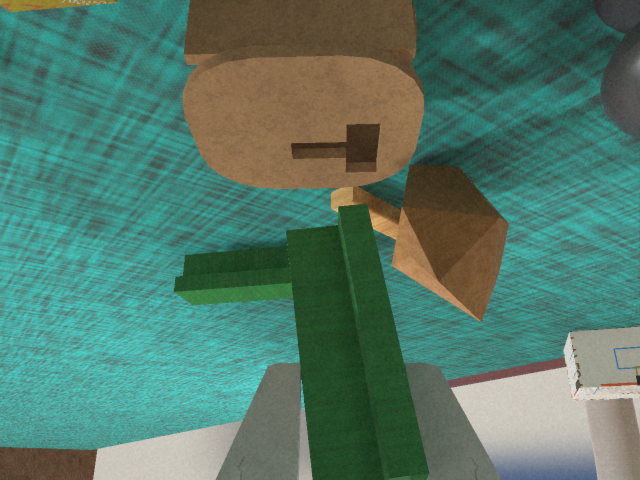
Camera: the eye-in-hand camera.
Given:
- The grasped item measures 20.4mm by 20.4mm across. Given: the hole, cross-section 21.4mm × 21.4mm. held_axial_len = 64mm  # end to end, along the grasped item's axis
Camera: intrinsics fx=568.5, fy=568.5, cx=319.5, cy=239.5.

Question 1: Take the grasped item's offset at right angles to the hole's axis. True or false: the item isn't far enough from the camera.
False
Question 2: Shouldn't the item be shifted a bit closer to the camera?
Yes
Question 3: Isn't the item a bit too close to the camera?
No
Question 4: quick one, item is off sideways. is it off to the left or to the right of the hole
to the left
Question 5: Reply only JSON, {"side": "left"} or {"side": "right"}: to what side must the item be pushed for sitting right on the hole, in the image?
{"side": "right"}
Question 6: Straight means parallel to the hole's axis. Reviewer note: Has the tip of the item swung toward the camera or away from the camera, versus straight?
The tip has swung 14° away from the camera.
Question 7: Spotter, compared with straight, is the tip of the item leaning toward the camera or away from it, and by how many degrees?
Away from the camera, 14°
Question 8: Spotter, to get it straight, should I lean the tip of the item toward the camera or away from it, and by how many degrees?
Toward the camera, 14°
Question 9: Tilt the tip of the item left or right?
Right
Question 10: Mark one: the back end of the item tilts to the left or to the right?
right
